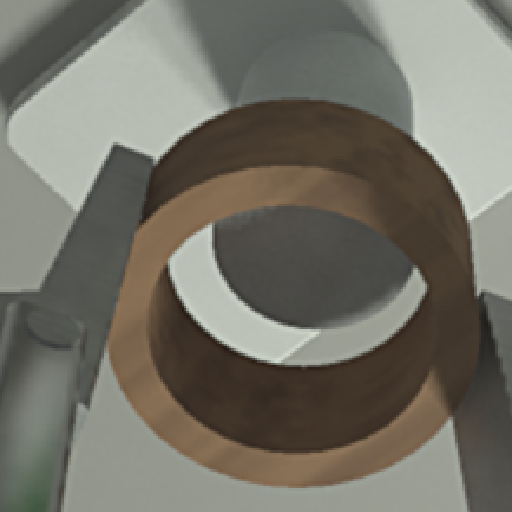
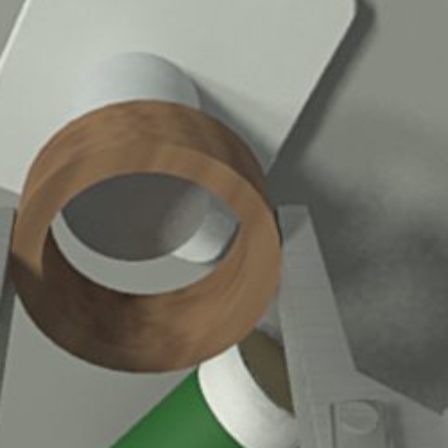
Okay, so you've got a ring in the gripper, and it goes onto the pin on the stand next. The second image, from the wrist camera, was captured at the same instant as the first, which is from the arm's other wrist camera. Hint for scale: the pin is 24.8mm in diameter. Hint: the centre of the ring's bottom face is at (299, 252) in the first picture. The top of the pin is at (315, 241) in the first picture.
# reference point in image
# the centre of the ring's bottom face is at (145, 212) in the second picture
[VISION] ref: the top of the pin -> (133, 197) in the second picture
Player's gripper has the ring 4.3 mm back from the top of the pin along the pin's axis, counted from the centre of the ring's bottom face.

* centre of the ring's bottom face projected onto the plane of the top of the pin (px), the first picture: (301, 232)
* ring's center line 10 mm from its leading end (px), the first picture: (294, 303)

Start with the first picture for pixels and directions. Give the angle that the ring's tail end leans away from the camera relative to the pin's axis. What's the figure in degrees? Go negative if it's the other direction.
0
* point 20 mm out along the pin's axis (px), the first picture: (306, 345)

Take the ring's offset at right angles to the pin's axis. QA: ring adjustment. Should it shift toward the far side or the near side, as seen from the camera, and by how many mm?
Far side, 1.1 mm

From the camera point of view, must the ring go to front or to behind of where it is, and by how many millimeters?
To behind, 1.1 mm
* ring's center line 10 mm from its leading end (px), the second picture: (146, 245)
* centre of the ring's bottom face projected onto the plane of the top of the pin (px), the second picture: (145, 199)
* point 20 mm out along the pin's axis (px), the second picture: (132, 262)
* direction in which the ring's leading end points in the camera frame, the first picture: [0.03, -0.32, 0.95]
